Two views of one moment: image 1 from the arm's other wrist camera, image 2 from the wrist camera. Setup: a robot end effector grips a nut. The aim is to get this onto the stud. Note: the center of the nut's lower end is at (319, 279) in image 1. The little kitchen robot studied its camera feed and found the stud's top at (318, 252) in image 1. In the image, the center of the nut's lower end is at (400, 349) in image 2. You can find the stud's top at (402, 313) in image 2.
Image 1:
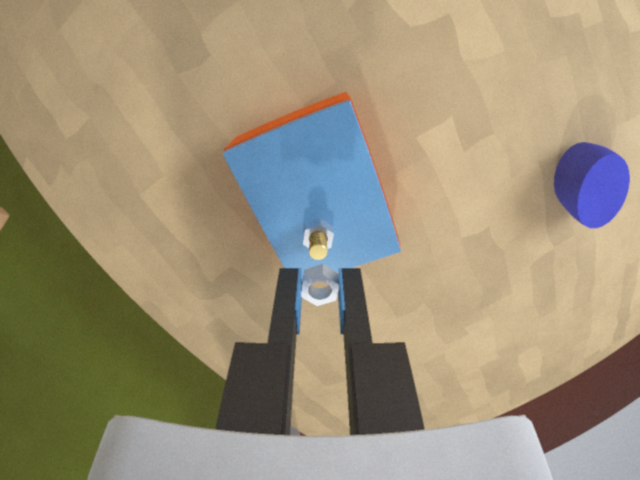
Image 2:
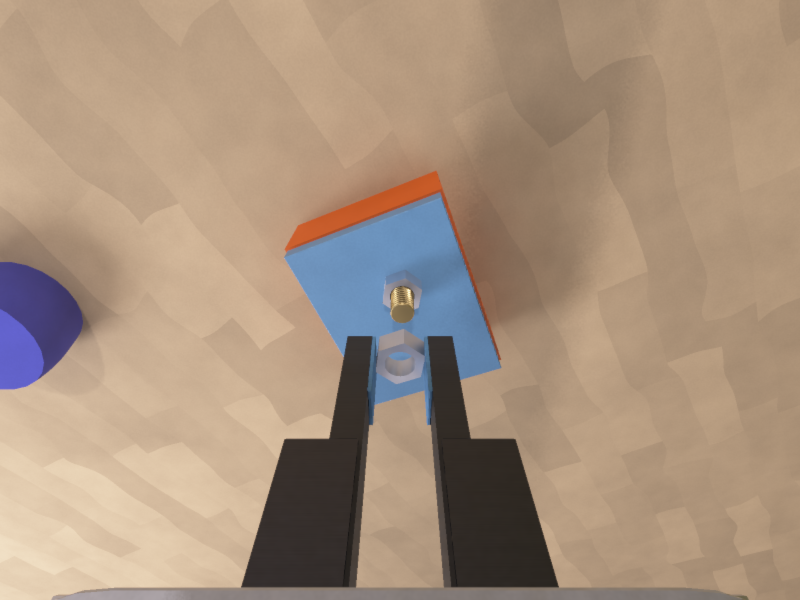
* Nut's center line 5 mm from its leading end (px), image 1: (319, 286)
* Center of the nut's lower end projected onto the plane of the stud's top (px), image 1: (319, 252)
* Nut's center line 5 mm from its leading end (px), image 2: (400, 357)
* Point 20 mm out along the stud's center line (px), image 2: (402, 344)
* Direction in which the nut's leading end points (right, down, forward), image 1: [0.00, -0.52, 0.85]
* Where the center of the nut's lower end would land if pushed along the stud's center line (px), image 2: (400, 314)
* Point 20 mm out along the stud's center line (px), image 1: (317, 275)
